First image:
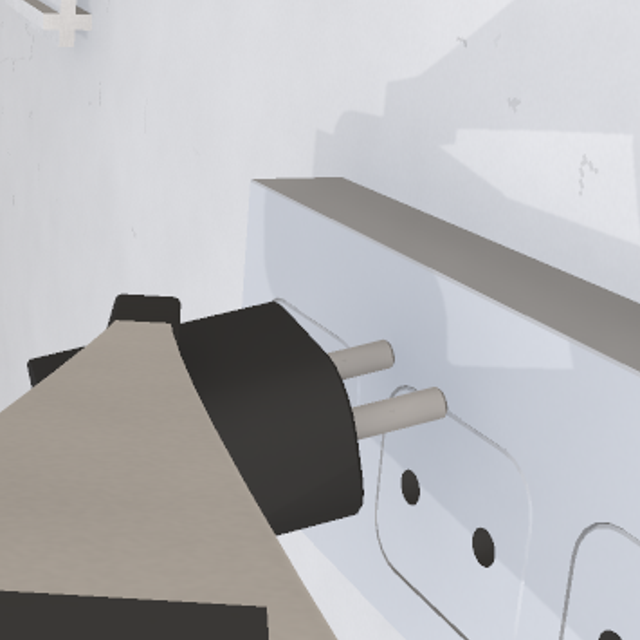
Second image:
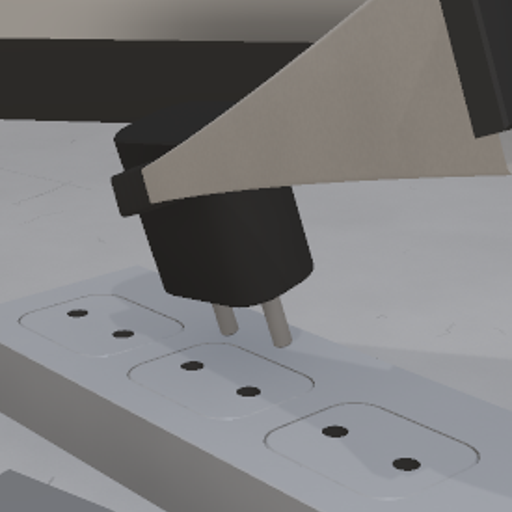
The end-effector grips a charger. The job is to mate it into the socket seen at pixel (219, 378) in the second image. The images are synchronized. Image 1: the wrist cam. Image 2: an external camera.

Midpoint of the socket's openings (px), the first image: [445, 515]
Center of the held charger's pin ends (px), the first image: [415, 375]
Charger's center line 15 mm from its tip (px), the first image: [315, 401]
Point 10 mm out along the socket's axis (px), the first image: [382, 524]
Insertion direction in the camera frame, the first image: [0.93, -0.05, 0.35]
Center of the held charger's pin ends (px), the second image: [256, 338]
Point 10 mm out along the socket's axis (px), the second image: [218, 335]
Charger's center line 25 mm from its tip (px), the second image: [225, 239]
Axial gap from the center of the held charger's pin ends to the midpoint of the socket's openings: 1.9 mm
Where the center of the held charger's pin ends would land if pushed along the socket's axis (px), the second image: [256, 346]
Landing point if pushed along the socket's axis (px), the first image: [426, 374]
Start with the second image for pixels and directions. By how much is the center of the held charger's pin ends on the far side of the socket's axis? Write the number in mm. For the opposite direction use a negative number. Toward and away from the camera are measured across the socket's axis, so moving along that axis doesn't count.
+18.1
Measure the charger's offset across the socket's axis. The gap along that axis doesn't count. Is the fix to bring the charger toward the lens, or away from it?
Toward the lens, 18.1 mm.
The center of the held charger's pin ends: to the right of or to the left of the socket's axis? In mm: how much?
8.3 mm right
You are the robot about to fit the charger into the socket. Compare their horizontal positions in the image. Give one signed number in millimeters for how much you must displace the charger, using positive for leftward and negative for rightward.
+8.3 mm
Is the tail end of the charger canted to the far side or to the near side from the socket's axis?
Near side
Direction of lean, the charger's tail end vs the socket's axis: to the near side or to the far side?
Near side
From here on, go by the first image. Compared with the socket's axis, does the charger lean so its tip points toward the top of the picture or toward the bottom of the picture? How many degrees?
8 deg up
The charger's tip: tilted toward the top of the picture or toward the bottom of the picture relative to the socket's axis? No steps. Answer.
Up
